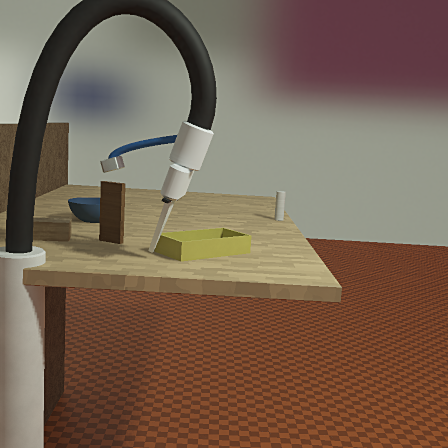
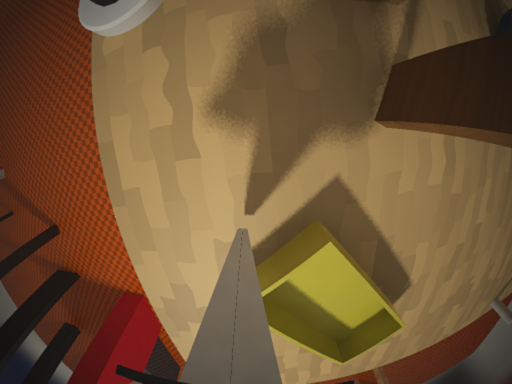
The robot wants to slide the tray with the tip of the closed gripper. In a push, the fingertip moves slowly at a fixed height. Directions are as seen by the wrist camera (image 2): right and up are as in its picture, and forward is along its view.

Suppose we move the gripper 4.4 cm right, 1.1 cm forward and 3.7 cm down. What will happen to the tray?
It slides along with almost no turn.

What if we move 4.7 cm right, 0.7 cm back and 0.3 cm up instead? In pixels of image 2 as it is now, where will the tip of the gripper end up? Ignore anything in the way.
[307, 228]

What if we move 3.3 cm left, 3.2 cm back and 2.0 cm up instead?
[186, 207]

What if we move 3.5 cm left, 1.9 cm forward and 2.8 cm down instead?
[204, 257]
